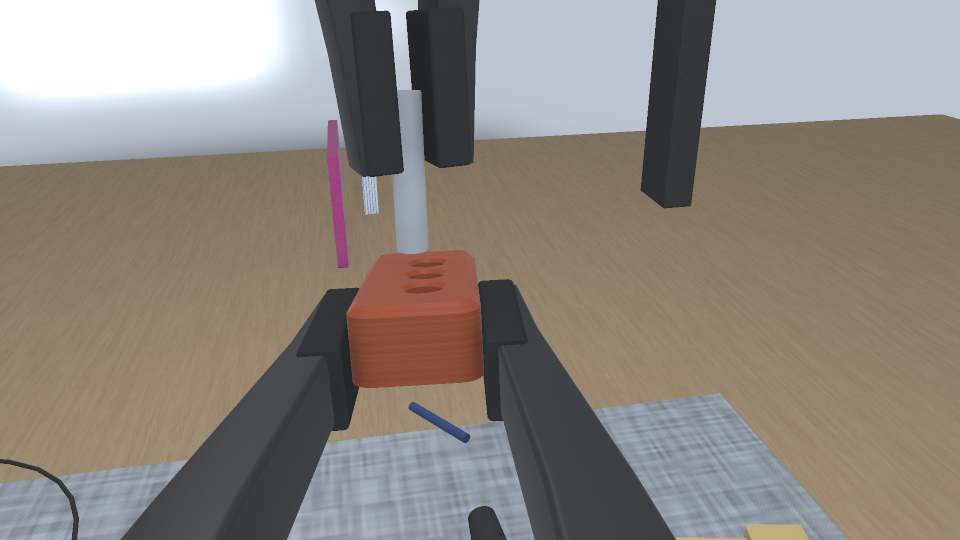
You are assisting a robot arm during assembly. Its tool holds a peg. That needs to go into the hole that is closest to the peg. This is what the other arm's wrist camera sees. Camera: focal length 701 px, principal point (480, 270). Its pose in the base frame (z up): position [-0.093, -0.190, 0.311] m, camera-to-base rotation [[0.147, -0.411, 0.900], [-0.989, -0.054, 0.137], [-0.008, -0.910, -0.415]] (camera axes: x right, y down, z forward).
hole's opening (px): (427, 262)
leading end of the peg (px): (412, 249)
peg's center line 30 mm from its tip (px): (405, 124)
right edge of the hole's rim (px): (444, 261)
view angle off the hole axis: 78°
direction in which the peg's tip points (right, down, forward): [0.02, 0.94, 0.33]
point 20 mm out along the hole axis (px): (422, 180)
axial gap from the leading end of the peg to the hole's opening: 3.5 mm
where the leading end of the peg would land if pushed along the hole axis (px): (413, 263)
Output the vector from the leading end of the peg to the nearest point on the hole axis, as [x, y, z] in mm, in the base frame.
[0.4, -3.4, 0.2]
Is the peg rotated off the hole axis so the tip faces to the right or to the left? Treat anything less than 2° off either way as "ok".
ok
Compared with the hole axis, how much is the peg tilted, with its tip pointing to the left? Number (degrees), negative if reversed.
1
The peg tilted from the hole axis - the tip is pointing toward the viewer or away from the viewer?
away
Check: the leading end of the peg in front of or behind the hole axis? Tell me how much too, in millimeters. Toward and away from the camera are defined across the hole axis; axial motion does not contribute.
behind, 0.4 mm
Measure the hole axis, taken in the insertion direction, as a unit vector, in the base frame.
[-0.19, -0.07, -0.98]
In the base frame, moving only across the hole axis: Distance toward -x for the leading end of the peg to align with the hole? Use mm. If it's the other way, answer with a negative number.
-0.4
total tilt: 6°
